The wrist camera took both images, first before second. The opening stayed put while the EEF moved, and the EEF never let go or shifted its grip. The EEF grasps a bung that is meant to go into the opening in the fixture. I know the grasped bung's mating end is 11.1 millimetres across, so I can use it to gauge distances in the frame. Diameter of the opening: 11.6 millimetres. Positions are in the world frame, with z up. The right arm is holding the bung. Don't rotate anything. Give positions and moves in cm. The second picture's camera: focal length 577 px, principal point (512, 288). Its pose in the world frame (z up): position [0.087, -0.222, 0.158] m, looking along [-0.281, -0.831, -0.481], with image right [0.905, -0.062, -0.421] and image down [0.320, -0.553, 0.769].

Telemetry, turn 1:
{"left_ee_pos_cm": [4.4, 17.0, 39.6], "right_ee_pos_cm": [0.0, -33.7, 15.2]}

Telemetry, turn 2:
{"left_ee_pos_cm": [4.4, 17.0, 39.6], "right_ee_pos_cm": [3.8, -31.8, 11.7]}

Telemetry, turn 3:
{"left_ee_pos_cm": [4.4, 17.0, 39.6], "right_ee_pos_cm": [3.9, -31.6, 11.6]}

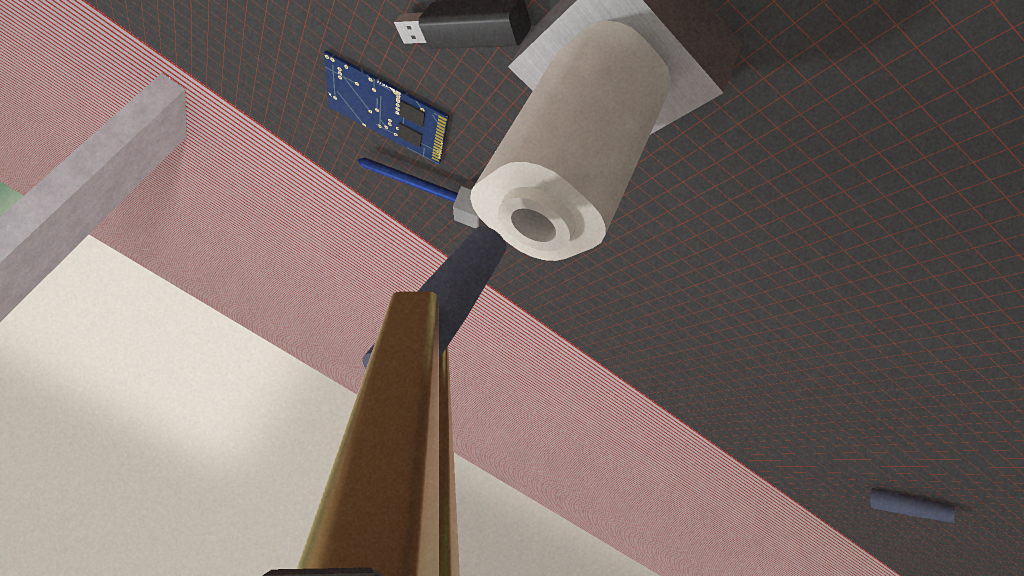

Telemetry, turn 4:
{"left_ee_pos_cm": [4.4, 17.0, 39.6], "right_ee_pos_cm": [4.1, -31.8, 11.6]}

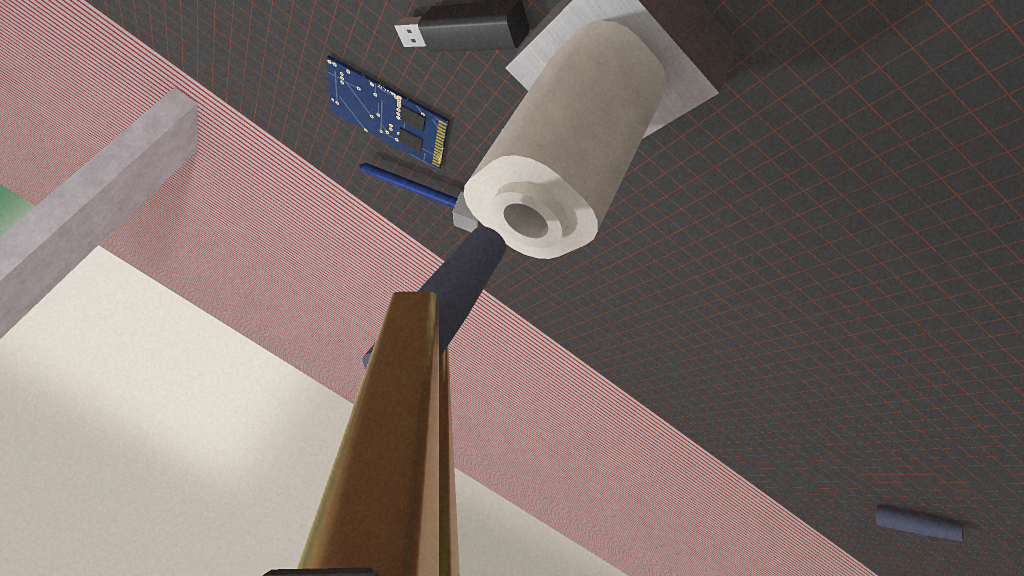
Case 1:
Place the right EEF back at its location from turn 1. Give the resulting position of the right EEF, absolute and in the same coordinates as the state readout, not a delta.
[0.0, -33.7, 15.2]
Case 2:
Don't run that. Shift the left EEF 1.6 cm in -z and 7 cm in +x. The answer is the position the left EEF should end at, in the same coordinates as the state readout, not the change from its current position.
[11.4, 17.0, 38.0]
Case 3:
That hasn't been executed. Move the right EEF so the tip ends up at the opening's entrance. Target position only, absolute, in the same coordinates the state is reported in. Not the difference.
[4.5, -32.1, 10.5]
